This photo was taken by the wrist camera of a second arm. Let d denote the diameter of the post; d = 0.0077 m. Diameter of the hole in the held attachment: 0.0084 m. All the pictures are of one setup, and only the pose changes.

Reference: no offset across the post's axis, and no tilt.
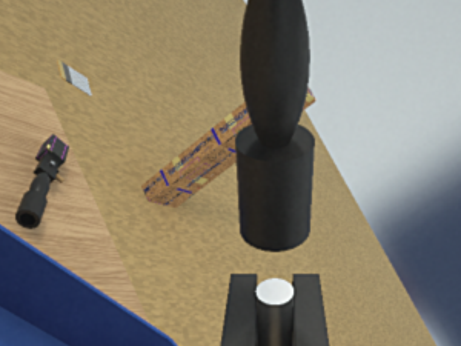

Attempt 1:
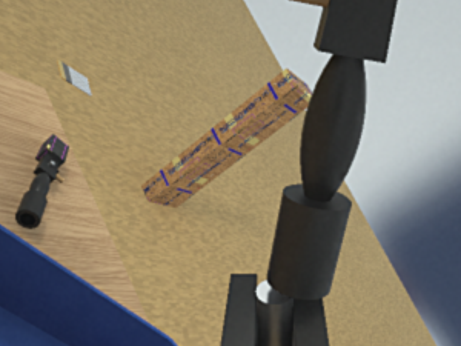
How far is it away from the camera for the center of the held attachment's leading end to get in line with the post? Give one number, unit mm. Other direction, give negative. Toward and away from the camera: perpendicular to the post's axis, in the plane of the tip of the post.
0.6

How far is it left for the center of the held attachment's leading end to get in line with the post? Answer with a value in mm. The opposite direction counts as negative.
4.7
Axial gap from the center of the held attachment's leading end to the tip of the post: 2.6 mm

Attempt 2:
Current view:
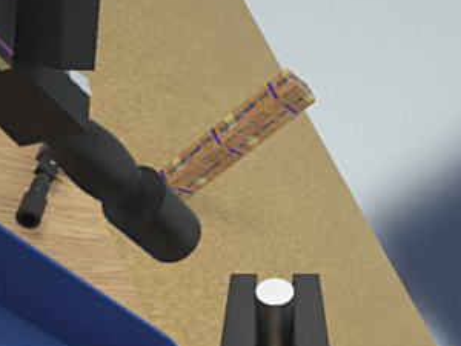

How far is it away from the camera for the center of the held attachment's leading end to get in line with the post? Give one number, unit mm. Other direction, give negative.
-15.9

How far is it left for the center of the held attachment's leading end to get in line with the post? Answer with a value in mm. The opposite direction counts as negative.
-20.4
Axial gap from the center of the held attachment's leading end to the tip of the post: 4.0 mm

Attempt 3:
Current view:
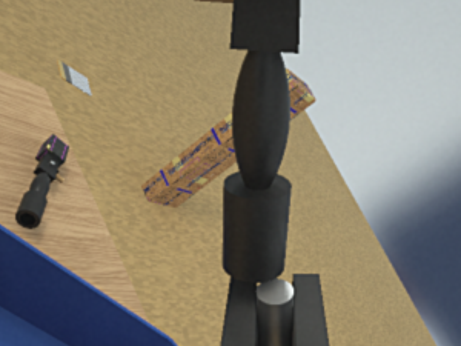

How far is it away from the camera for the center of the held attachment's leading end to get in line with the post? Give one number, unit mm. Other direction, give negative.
-6.1

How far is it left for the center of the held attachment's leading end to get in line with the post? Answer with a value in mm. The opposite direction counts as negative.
-4.4
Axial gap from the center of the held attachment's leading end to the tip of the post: 1.6 mm
